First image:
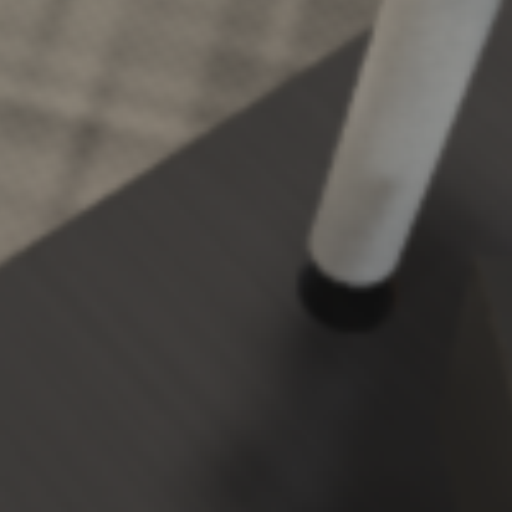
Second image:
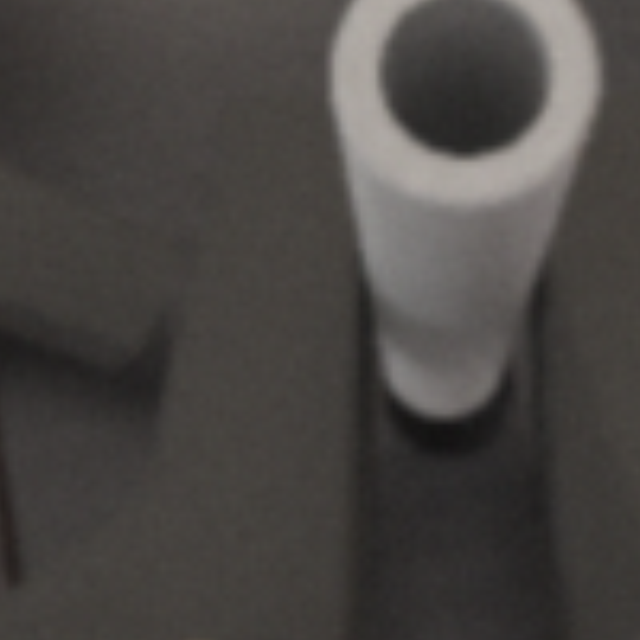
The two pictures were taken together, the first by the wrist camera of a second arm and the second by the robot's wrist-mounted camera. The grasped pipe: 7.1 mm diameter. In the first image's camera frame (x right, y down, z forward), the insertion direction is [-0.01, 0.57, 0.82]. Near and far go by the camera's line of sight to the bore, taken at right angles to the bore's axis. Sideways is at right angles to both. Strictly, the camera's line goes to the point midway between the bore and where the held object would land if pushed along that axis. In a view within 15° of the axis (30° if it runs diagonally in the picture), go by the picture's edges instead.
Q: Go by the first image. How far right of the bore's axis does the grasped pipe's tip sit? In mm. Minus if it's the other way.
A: -0.5
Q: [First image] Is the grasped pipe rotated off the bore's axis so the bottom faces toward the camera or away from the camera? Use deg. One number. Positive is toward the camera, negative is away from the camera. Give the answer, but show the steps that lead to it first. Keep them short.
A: Bottom at (353, 246)
20 mm back along its center line: (409, 90)
If it were straight, that would be at (398, 97)
The difference has a component of 10.1 px away from the camera
At about 11.08 px/mm, that's 10.1 / 11.08 = 0.9 mm
Its top leans asin(0.9 / 20) = 3° that way, so its bottom points toward the camera
Final answer: +3
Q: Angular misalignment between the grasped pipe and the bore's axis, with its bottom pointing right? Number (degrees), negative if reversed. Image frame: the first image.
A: -2
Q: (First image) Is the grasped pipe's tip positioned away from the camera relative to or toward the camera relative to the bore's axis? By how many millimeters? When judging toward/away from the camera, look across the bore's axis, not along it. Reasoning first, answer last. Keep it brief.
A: Bottom at (353, 246), bore at (348, 288)
Gap along the axis ≈ 7.8 mm
Pushed straight in, it lands at (339, 295)
Its miss has a component of 9.5 px toward the camera
Scale that way ≈ 10.05 px/mm
Offset = 9.5 / 10.05 = 0.9 mm
Final answer: 0.9 mm toward
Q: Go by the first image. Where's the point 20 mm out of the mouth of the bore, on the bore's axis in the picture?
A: (389, 153)
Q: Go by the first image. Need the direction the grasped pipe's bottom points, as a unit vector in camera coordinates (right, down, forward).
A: [-0.05, 0.60, 0.80]
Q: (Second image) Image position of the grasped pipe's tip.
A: (443, 356)
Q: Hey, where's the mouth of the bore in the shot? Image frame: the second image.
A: (449, 390)
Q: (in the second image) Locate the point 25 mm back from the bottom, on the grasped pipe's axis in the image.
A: (446, 316)
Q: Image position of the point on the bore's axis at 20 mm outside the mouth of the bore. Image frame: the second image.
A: (447, 346)
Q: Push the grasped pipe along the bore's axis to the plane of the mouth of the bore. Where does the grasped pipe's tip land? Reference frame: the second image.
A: (444, 373)
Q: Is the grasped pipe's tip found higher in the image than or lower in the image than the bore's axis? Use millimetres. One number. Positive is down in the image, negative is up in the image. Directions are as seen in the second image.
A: -1.1
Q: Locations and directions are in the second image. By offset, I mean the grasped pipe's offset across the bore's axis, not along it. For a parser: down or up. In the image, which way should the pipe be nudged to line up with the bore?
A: down
